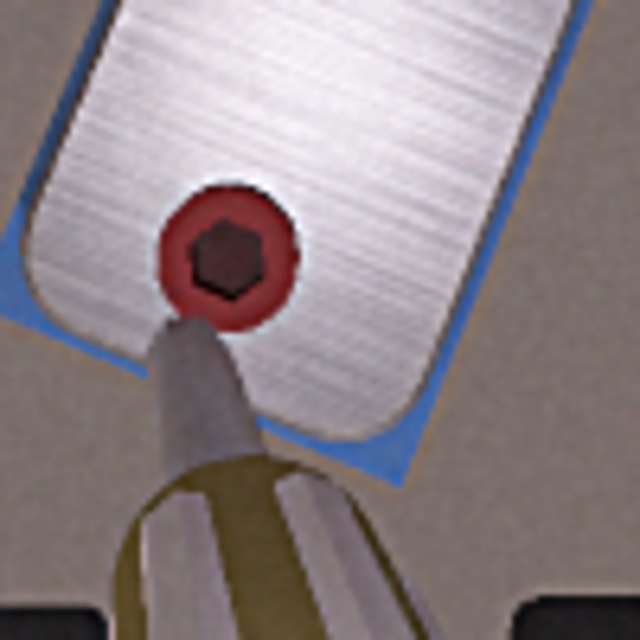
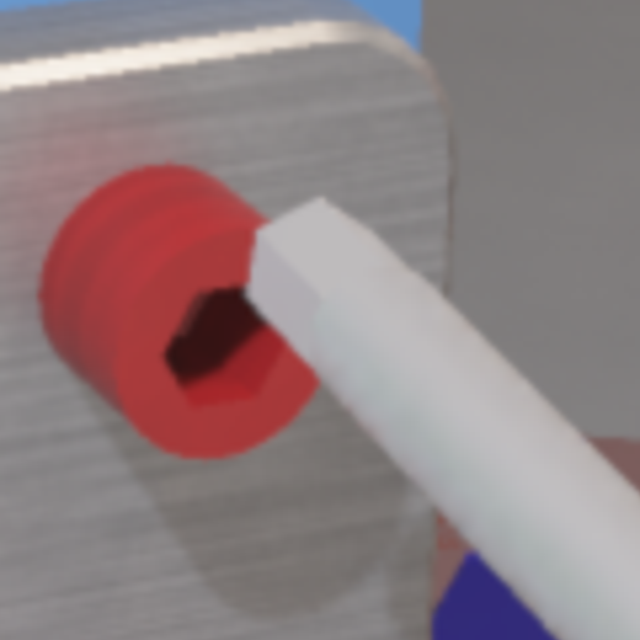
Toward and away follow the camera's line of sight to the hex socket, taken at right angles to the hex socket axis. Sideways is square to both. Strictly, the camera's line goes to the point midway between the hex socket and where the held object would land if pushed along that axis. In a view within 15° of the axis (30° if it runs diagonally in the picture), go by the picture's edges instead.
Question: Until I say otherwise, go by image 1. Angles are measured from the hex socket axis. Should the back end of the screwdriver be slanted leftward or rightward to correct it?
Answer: It should be slanted leftward.
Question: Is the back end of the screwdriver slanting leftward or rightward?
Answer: It slants rightward.
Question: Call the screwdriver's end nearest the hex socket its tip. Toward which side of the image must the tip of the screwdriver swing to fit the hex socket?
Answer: Right
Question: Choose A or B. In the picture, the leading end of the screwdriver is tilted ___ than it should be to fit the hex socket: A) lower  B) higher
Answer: B
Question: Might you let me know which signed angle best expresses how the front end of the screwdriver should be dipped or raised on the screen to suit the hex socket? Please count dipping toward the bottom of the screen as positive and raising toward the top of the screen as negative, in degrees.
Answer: +2.6°
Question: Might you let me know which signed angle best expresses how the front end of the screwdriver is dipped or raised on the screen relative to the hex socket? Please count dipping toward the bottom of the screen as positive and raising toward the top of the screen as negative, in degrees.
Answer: -2.6°
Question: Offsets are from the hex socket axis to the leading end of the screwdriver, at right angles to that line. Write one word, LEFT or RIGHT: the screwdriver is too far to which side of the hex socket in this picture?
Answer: LEFT
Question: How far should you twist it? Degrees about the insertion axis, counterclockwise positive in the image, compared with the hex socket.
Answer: -23.3
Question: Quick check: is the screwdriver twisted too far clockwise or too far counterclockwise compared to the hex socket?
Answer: counterclockwise
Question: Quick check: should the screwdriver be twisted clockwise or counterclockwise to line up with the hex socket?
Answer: clockwise
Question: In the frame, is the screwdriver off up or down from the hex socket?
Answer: down
